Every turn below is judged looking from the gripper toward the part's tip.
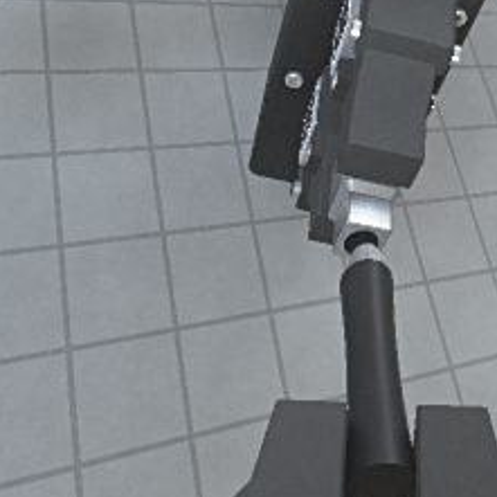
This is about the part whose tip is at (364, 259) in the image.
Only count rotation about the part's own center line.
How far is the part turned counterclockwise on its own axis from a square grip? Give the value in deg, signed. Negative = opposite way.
-15

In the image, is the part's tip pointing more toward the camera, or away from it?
Away
